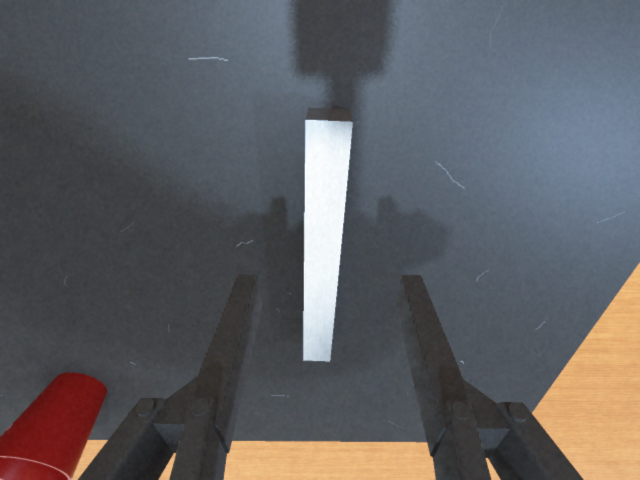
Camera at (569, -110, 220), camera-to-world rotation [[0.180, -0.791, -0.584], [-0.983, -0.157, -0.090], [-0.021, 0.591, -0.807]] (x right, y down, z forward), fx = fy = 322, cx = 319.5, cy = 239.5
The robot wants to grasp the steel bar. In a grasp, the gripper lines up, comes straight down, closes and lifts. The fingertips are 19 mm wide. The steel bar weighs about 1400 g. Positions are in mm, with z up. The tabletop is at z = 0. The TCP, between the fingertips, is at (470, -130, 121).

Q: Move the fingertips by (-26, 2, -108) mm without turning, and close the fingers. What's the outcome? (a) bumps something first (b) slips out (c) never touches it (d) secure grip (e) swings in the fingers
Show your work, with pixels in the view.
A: Open fingertips: (279, 211) and (359, 211)
Their height above the table: 13 mm
Way in: clear.
The fingers overlap it by 15 mm from their tips.
Width at the pads: 27 mm
Once gripped, the pads press on it head-on.
Weight: about 1400 g
Center of mass: (321, 262), 50 mm horizontally from the middle of where it's gripped
That's more twist than the pads can resist.
Answer: e
